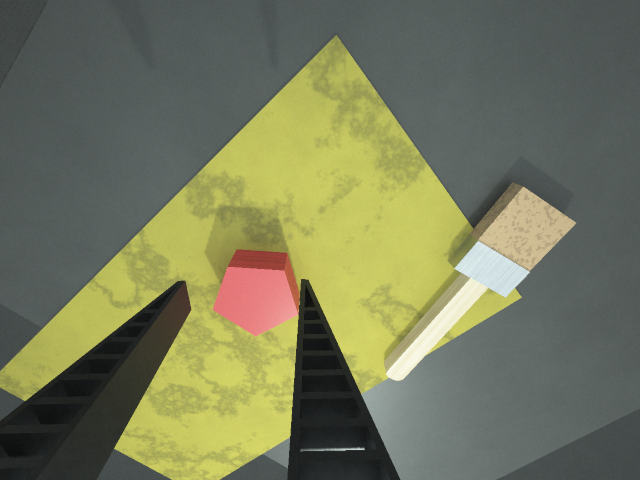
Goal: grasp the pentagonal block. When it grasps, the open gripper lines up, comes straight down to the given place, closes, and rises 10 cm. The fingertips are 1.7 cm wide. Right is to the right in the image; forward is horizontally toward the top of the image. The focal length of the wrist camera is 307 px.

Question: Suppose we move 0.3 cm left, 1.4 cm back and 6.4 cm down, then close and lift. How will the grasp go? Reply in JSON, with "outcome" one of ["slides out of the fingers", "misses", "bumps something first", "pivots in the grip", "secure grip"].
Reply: {"outcome": "secure grip"}

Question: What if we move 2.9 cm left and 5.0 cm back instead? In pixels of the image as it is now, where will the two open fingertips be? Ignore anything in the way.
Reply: [151, 369] and [252, 368]

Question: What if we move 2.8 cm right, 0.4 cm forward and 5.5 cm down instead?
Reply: [259, 242] and [345, 241]
